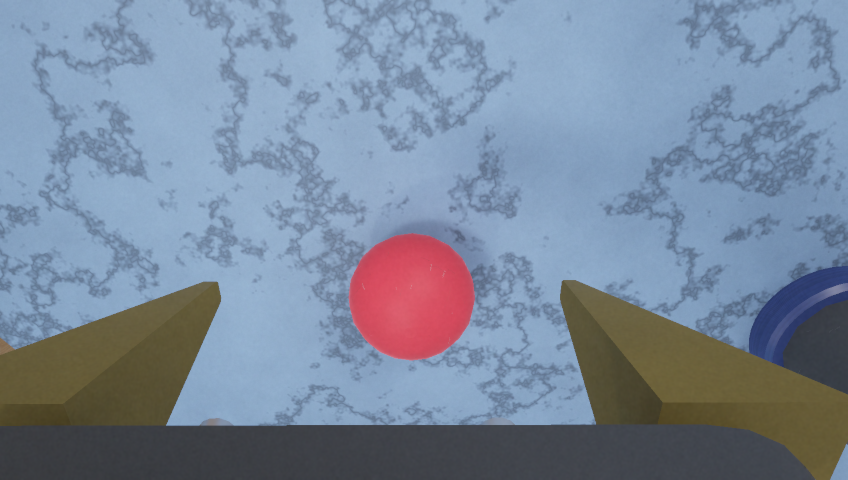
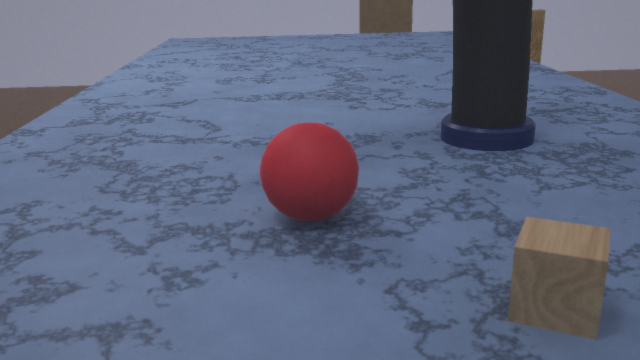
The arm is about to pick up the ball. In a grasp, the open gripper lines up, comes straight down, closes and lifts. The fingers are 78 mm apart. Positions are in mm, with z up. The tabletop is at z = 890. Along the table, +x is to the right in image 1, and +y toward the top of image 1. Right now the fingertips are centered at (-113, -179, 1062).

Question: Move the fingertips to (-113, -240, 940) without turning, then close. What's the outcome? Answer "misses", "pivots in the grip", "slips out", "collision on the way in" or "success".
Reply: slips out
